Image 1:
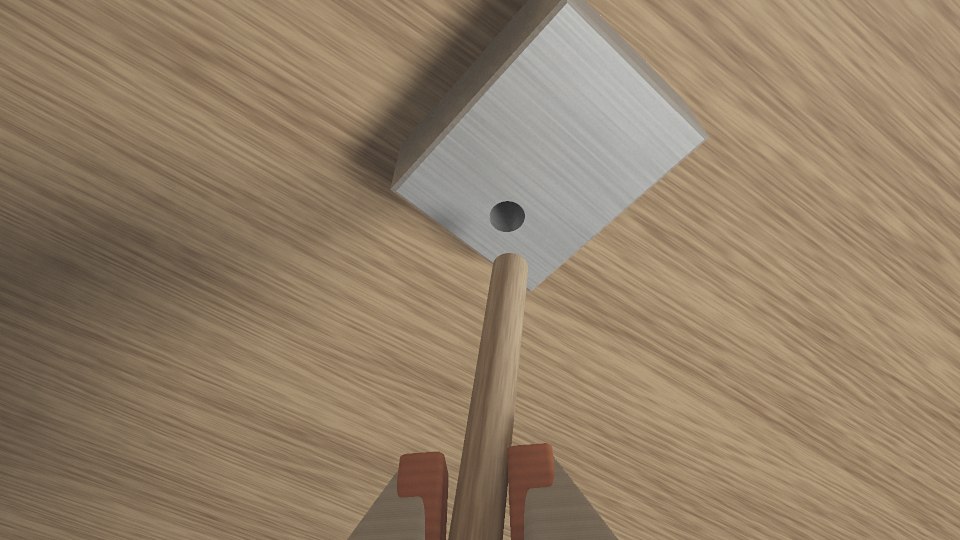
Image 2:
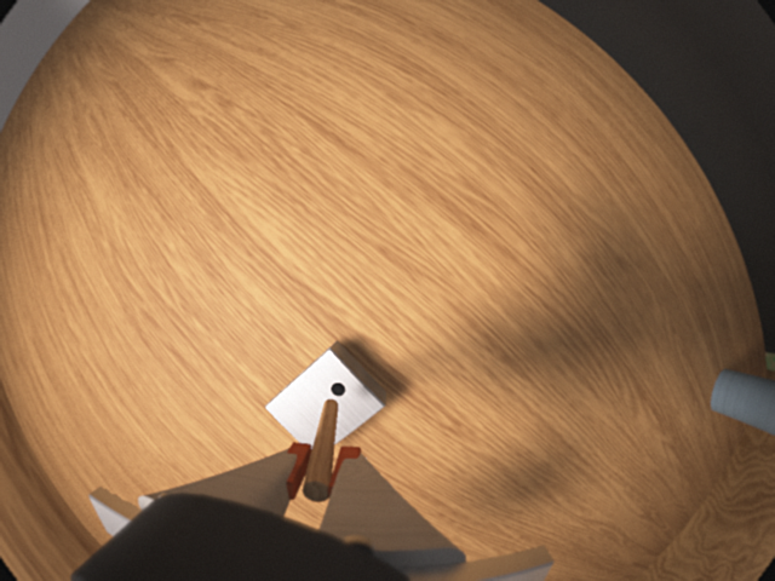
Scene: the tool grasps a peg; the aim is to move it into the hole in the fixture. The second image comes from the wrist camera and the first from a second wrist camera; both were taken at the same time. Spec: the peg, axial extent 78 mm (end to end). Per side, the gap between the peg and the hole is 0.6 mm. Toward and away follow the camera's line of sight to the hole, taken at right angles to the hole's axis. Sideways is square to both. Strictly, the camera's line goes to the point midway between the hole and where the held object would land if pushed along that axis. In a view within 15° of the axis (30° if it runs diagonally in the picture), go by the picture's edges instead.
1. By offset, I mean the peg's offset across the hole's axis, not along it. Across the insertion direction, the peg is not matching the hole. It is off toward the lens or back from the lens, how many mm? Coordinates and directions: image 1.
Toward the lens, 0.9 mm.
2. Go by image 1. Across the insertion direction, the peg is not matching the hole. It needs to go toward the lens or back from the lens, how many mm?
Back from the lens, 0.9 mm.
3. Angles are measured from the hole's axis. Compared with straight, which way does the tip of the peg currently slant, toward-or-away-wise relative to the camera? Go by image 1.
Toward the camera
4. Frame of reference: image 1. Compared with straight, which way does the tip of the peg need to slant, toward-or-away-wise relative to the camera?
Away from the camera
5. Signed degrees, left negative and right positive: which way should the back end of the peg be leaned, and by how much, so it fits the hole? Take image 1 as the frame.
+7°
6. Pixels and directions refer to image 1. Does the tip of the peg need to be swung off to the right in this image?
No.
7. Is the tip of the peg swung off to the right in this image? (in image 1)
Yes.
